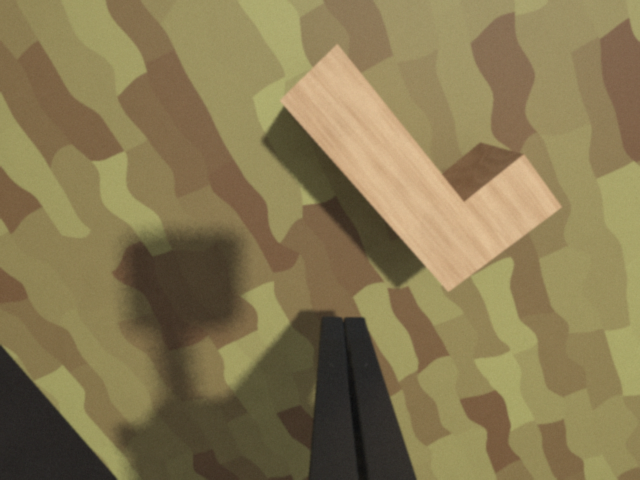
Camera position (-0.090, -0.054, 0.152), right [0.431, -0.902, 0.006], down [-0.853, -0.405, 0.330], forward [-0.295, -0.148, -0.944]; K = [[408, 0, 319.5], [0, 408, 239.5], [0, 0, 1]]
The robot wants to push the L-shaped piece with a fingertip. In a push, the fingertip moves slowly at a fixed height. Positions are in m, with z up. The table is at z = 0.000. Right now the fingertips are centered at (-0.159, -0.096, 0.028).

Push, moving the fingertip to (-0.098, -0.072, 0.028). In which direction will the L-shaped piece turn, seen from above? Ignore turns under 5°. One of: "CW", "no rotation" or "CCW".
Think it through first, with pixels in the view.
The push goes from (342, 338) to (362, 148).
In the view, it goes mostly up.
The center of mass is at (410, 175). Projected to the push's height, it's at (419, 182).
The push's line passes left of the center of mass.
Pushing up, left of the center of mass, turns it clockwise.
Answer: CW
